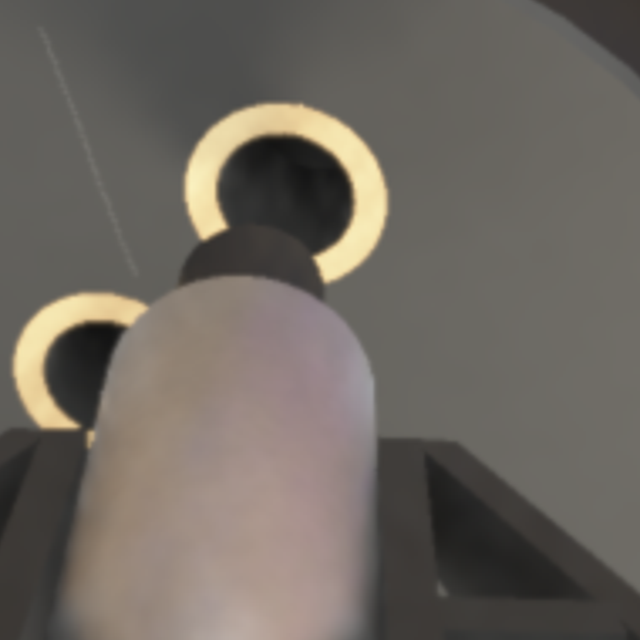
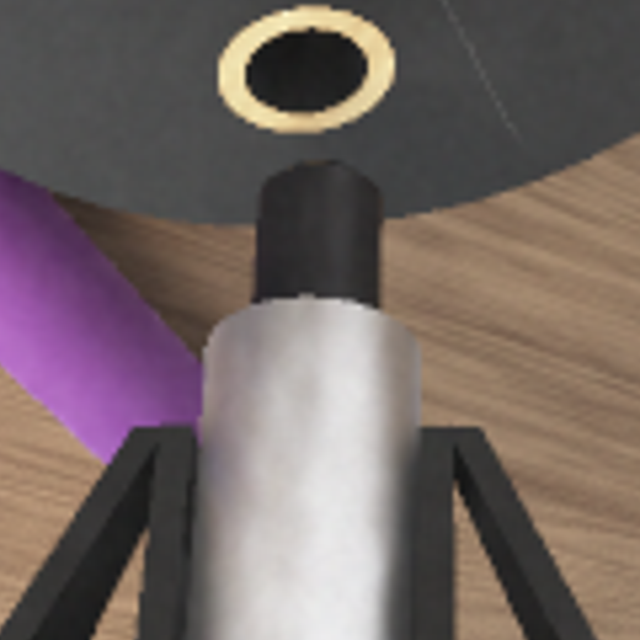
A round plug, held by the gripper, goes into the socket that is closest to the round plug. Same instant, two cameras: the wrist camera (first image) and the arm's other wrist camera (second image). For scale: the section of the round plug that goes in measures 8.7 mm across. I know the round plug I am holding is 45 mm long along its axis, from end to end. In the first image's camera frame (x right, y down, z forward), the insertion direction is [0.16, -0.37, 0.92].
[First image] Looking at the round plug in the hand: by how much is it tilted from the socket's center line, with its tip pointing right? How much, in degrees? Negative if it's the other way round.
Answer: -7
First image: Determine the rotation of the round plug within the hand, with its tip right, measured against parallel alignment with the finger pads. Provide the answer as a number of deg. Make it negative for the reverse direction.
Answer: 0
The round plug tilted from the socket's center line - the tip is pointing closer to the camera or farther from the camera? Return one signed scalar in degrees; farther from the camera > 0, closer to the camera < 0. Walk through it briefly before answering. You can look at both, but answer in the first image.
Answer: Tip at [252, 282]
30 mm back along its center line: [222, 572]
If it were straight, that would be at [130, 599]
The difference has a component of 53.3 px closer to the camera
At about 17.68 px/mm, that's 53.3 / 17.68 = 3.0 mm
Its back end leans asin(3.0 / 30) = 6° that way, so its tip points farther from the camera
=> 6
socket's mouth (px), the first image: [285, 196]
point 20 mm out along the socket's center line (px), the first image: [224, 356]
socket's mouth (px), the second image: [306, 71]
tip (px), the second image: [321, 186]
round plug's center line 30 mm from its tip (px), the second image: [304, 574]
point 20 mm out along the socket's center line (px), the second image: [333, 284]
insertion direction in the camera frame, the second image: [-0.14, -0.75, 0.65]
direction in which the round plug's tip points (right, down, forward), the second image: [0.00, -0.79, 0.61]
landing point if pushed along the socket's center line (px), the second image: [307, 70]
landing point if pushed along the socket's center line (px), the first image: [284, 198]
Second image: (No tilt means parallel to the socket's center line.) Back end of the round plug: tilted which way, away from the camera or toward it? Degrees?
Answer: Away from the camera, 3°
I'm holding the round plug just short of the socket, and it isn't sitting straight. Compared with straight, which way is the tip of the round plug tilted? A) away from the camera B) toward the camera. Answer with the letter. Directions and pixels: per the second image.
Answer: B
